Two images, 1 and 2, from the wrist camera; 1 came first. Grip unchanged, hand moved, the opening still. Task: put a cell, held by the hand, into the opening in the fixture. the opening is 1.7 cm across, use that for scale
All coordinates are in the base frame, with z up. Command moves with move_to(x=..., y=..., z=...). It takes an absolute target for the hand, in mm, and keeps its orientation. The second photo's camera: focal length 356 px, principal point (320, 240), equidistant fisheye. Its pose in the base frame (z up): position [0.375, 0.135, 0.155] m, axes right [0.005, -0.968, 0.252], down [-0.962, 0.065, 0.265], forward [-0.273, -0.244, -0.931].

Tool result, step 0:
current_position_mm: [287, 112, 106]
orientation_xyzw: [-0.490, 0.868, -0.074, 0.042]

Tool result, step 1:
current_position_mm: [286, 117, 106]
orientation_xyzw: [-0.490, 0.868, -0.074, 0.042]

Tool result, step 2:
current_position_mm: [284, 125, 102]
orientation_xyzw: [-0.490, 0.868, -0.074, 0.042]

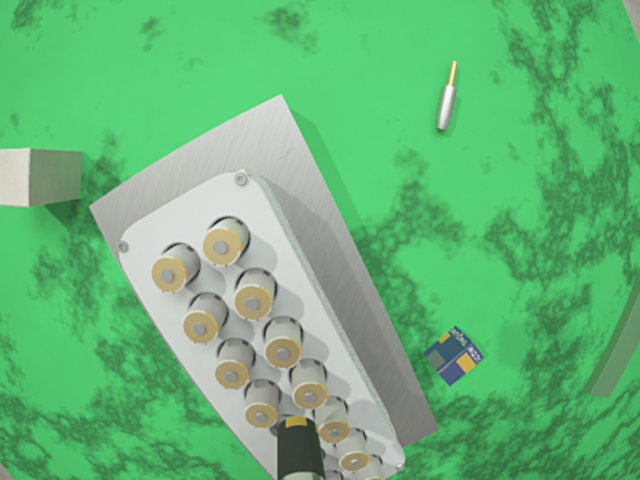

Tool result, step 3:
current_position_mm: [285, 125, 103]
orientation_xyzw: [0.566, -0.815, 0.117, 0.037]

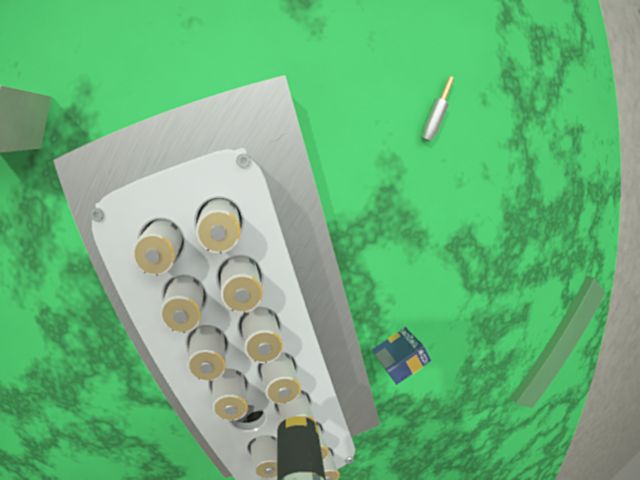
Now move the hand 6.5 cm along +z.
move_to(x=285, y=125, z=168)
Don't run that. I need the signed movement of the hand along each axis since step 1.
[-1, 8, -3]
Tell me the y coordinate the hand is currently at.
125 mm
